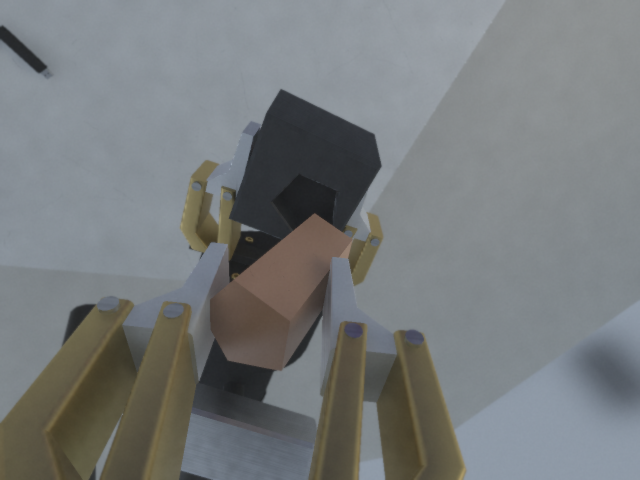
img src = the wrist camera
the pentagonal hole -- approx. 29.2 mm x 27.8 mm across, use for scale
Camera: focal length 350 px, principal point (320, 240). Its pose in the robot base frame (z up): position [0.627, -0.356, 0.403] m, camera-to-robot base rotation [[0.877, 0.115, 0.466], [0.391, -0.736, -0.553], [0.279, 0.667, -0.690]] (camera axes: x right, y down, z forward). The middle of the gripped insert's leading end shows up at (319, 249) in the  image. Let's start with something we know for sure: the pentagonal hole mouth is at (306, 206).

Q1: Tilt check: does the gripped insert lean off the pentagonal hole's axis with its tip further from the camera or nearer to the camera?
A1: Further
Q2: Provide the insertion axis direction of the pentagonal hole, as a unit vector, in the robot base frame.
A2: [0.36, 0.00, -0.93]
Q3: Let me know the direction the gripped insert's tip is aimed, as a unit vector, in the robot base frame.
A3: [0.67, -0.05, -0.74]
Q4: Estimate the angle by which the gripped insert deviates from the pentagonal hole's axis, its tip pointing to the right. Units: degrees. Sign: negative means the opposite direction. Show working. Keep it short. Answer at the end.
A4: Tip at (319, 249)
50 mm back along its center line: (253, 320)
If it were straight, that would be at (310, 354)
The difference has a component of 60.1 px to the left
At about 3.54 px/mm, that's 60.1 / 3.54 = 17.0 mm
Its back end leans asin(17.0 / 50) = 20° that way, so its tip points to the right
Answer: 20
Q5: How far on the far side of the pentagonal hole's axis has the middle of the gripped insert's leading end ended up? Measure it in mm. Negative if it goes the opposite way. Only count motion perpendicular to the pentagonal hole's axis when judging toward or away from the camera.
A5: 6.4
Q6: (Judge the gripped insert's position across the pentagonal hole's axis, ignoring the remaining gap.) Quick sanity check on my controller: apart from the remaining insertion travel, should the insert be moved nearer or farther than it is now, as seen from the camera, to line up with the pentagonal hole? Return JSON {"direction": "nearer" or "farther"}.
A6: {"direction": "nearer"}
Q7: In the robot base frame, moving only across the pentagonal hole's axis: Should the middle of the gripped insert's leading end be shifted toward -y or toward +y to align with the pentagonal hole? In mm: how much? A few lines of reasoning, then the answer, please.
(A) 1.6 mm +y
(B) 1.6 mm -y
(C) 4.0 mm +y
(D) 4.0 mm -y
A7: Move to the right ≈ -7.3 mm, along [0.90, 0.29, 0.34]
Move further from the camera ≈ -6.4 mm, along [0.27, -0.96, 0.10]
y: -7.3 × 0.29 + -6.4 × -0.96 = 4.0 mm
Answer: C
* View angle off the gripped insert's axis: 33 degrees
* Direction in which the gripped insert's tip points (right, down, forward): [0.37, -0.38, 0.85]
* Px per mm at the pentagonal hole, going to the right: 2.3
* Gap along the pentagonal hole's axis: 21.0 mm
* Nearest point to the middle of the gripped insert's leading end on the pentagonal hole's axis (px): (302, 234)
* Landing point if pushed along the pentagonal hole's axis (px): (321, 220)
